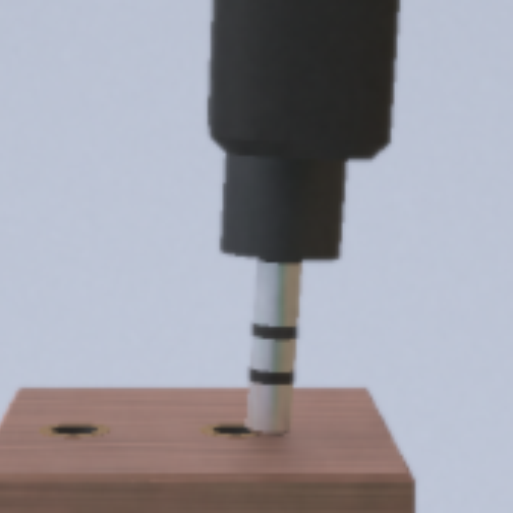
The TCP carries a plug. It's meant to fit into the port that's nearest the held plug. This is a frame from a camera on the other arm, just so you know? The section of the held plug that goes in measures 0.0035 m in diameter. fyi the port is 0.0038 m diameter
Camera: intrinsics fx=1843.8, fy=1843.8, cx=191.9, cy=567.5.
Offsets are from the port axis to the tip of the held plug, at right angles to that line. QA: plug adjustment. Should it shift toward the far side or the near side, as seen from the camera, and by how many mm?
Far side, 2.5 mm

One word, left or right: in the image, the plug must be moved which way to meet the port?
left

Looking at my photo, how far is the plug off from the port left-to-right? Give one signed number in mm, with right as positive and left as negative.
+2.6 mm

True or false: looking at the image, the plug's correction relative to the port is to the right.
False

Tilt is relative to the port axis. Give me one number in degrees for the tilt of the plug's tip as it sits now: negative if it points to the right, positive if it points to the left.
+3°
